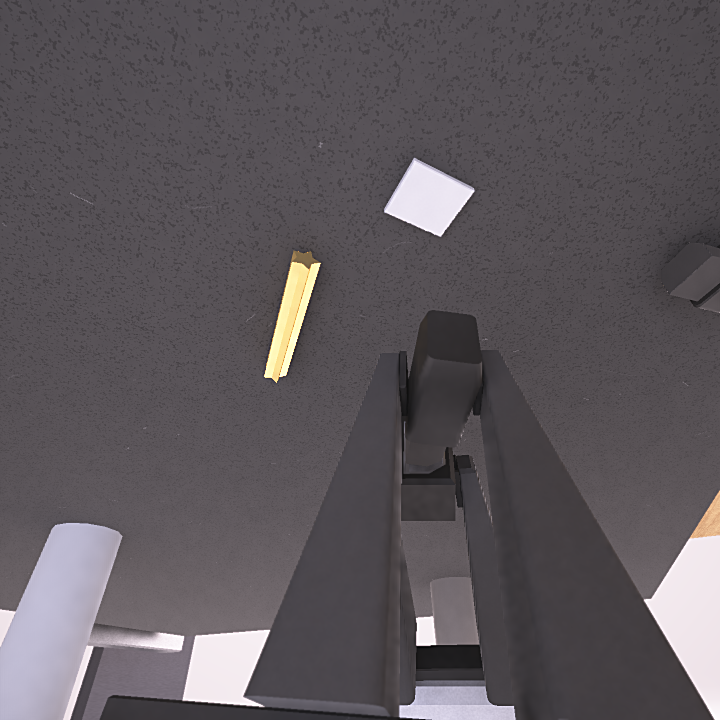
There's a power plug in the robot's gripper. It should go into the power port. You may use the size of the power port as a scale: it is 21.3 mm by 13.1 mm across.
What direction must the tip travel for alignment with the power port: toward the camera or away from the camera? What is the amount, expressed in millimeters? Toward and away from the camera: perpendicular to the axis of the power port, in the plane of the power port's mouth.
0.0 mm
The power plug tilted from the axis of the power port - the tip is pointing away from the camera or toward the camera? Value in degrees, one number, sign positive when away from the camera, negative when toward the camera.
-1
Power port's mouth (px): x=423, y=445
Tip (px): x=423, y=441
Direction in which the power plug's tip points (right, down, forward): [-0.08, 0.74, 0.67]
